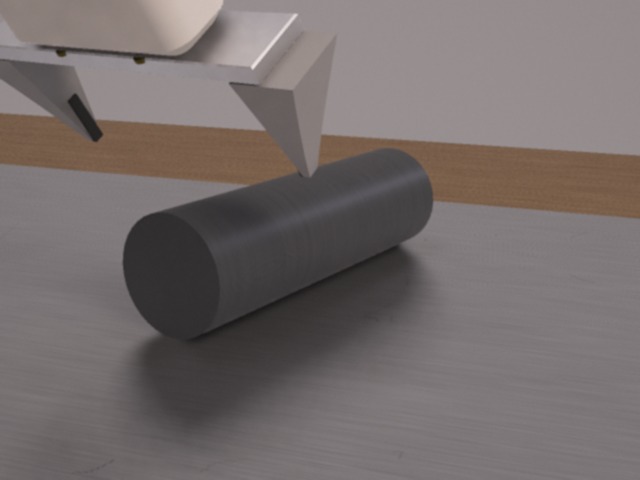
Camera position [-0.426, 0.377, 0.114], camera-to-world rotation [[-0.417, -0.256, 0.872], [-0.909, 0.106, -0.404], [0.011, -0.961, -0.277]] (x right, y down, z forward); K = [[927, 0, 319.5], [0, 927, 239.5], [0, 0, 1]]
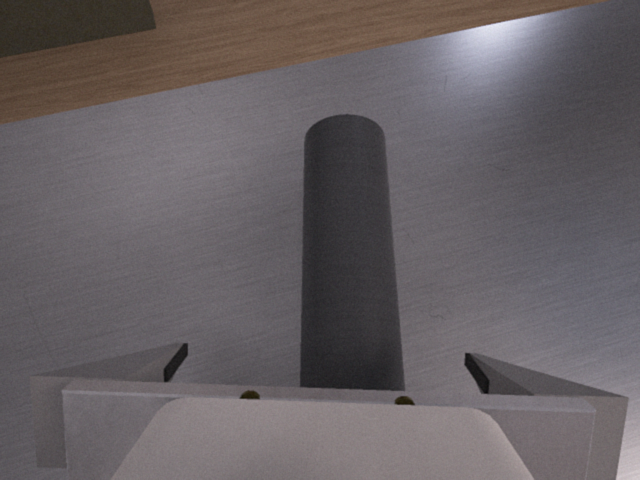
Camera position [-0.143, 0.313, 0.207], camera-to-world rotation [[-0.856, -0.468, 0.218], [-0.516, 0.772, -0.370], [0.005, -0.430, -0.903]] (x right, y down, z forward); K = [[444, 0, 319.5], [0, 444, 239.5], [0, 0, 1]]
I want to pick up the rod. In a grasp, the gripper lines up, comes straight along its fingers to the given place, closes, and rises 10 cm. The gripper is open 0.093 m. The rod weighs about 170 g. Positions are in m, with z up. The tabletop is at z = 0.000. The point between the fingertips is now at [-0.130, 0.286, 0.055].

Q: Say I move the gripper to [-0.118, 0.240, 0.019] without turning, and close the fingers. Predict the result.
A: It's held firmly, and lifts cleanly.

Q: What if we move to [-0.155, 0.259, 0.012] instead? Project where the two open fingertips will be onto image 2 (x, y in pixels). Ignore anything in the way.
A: [300, 344] and [514, 351]

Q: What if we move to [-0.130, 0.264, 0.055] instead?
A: [228, 294] and [489, 302]

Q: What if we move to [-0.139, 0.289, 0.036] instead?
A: [217, 377] and [468, 386]

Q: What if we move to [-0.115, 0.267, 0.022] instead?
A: [209, 307] and [426, 315]
